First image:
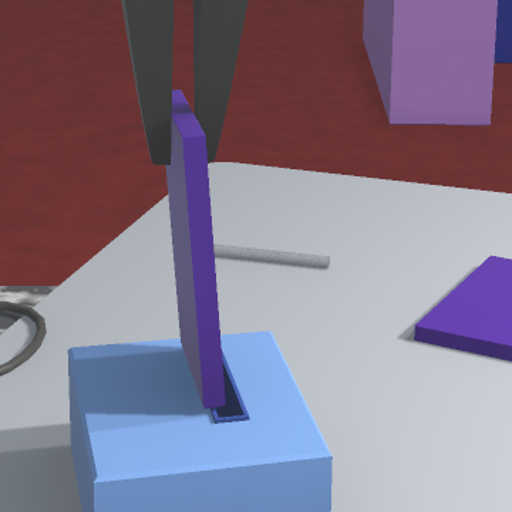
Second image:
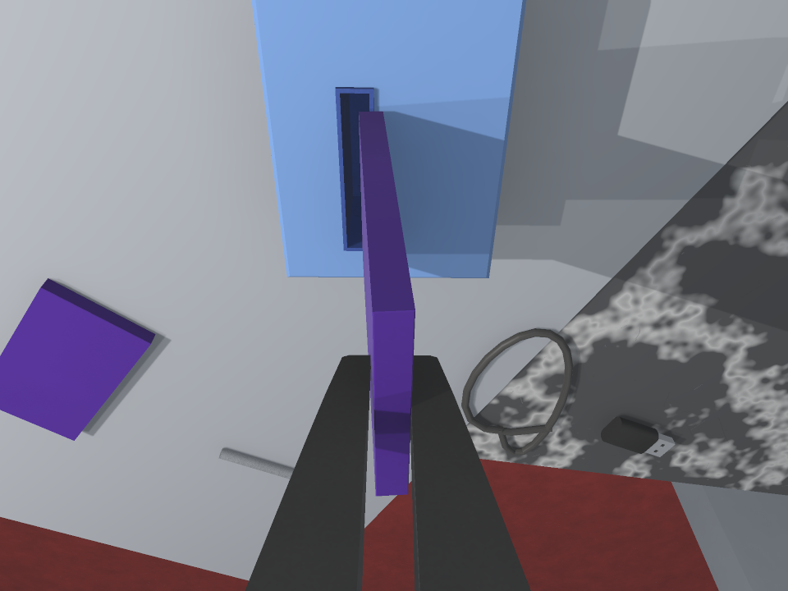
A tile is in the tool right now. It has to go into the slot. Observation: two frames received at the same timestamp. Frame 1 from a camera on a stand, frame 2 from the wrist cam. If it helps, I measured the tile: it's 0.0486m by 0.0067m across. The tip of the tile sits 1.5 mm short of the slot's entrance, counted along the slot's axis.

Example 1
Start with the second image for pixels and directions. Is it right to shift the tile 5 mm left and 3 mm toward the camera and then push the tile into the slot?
No. Tilt the tile's rear end 4.0 deg left, pivoting on its tip. Then make that move, and guide it straight in.
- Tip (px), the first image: (202, 372)
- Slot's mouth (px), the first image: (217, 380)
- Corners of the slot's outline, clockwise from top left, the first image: (193, 349), (217, 347), (244, 415), (218, 417)
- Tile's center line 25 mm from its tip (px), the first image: (196, 301)
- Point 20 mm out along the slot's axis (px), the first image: (218, 323)
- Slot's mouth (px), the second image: (357, 177)
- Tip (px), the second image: (372, 191)
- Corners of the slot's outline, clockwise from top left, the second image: (339, 93), (369, 93), (371, 248), (347, 247)
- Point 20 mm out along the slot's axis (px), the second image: (353, 210)
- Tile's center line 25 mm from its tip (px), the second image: (376, 234)
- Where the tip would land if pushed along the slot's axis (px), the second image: (372, 188)
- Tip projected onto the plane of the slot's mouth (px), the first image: (202, 377)
